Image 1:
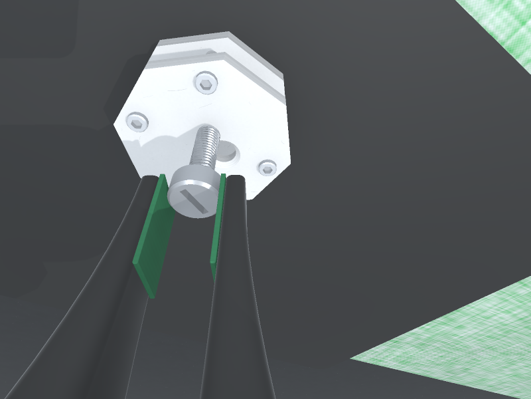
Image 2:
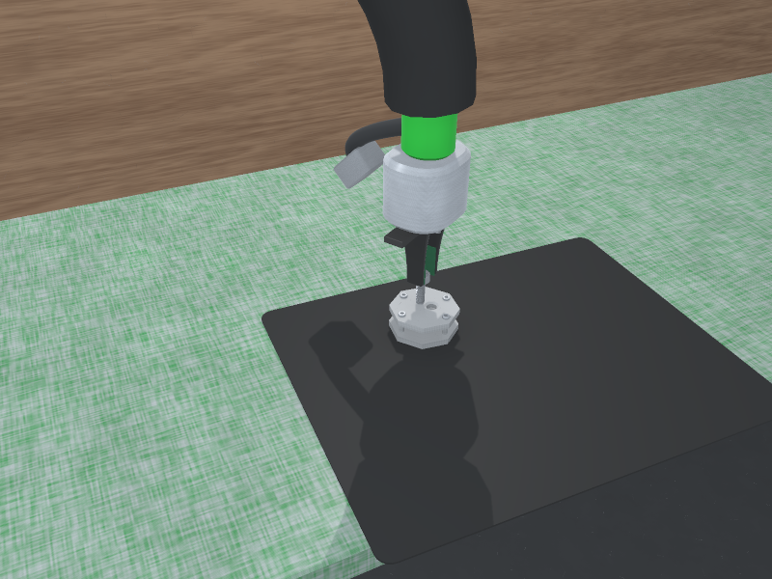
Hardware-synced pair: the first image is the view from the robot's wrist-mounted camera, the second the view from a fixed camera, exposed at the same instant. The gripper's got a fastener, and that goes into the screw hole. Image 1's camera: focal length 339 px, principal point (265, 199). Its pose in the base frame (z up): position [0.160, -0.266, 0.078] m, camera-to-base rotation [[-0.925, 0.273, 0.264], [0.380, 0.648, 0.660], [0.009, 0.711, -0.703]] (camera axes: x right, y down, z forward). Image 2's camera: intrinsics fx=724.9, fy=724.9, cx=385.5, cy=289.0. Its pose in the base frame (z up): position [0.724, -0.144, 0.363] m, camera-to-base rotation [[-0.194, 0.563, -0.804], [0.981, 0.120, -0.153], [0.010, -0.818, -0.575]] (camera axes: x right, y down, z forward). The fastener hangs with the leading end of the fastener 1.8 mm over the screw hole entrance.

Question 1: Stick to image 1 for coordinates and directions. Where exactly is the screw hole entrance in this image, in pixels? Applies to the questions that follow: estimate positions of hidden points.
(222, 154)
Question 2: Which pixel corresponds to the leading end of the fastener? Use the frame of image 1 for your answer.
(208, 134)
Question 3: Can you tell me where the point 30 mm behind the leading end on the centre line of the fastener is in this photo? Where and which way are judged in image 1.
(195, 197)
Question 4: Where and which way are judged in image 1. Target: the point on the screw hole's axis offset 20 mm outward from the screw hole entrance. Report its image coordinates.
(217, 193)
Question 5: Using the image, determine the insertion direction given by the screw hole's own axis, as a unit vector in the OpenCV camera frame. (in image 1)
[-0.01, -0.71, 0.70]
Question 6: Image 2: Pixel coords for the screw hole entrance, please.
(431, 305)
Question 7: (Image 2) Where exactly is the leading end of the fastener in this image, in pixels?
(419, 302)
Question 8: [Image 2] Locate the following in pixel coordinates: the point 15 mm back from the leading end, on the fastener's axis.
(420, 288)
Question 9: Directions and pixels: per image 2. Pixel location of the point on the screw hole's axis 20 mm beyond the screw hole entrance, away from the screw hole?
(432, 287)
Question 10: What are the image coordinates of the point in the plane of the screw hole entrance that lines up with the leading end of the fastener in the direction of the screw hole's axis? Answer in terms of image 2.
(419, 303)
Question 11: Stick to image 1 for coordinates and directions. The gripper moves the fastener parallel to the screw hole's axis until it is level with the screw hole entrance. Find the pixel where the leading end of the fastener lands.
(209, 131)
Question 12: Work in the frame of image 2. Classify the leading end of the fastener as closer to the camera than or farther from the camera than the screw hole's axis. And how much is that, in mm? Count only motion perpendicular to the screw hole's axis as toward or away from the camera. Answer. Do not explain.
Farther, 1.7 mm
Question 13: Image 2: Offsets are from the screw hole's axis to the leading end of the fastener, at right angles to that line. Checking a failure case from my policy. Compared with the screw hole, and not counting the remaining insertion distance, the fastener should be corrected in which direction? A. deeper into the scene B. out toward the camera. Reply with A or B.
B
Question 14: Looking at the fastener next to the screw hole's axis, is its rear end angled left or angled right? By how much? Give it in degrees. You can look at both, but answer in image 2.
Right, 0.3°
